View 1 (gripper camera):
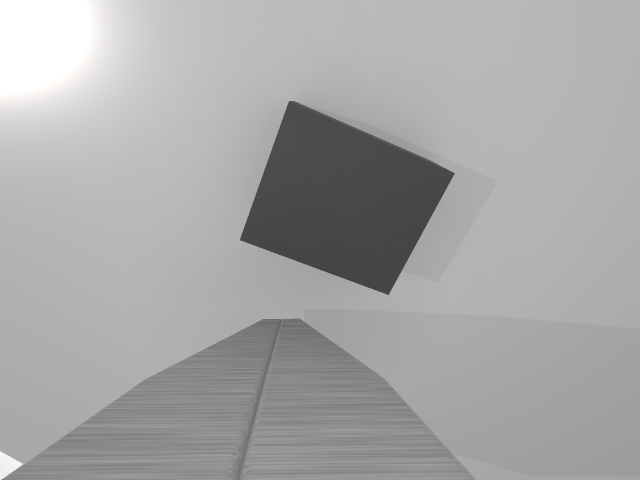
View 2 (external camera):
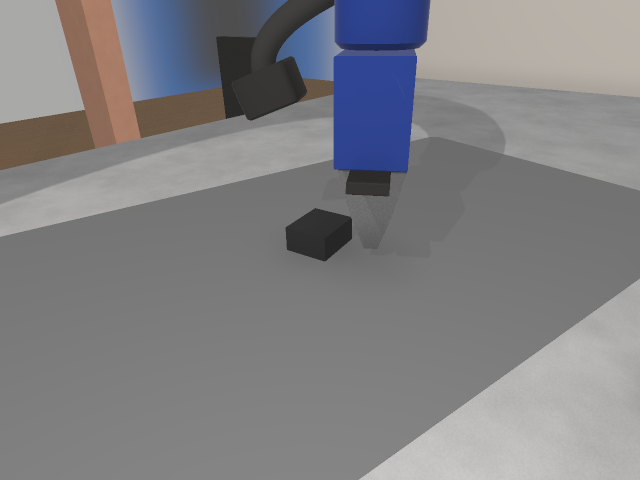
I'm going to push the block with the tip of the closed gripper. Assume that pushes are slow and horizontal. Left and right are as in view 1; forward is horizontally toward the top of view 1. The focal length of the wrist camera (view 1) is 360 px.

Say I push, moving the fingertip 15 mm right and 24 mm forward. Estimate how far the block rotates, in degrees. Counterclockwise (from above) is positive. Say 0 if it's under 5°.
22
